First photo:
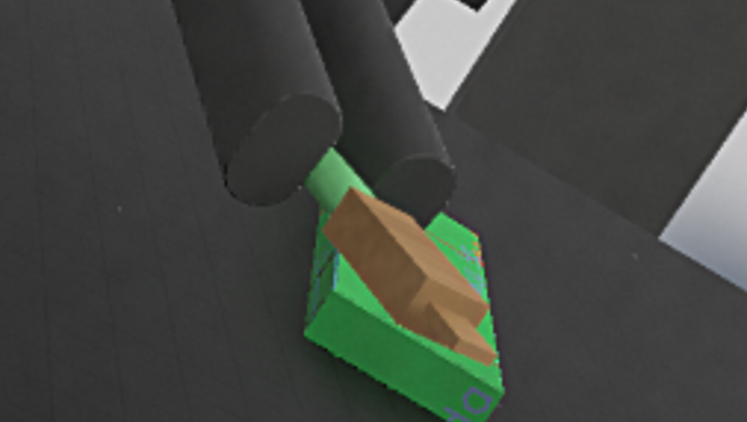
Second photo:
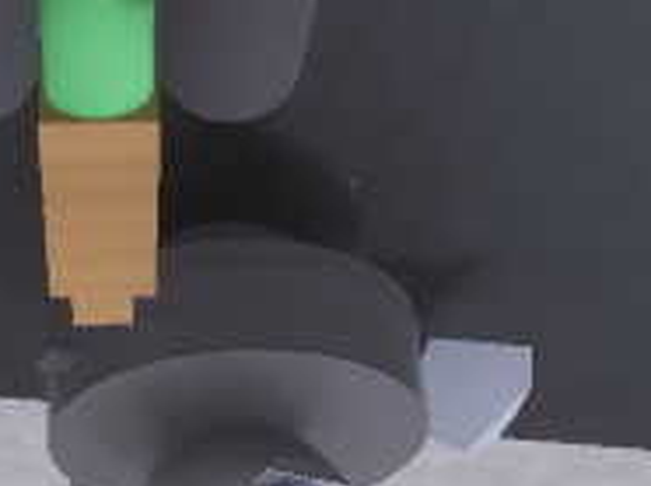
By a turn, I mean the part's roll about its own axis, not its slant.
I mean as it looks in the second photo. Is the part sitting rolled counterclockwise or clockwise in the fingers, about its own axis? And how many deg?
0.0°
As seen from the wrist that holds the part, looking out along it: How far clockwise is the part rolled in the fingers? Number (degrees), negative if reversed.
0.0
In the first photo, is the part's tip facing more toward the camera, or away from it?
toward
